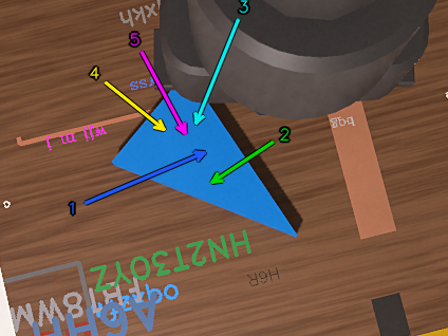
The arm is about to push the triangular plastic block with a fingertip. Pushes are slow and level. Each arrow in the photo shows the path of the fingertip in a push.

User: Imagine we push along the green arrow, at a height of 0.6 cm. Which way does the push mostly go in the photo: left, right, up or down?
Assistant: left

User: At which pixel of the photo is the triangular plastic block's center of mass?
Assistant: (198, 157)

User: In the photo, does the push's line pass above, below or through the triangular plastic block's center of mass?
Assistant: Below it

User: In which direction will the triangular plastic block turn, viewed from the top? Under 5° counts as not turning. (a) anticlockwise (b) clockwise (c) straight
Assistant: b
